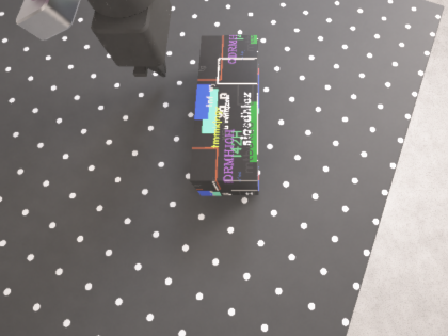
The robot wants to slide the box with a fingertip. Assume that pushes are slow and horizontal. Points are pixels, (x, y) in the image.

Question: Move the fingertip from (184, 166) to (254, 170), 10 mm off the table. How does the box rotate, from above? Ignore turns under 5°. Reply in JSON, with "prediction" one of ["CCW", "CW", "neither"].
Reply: {"prediction": "CCW"}
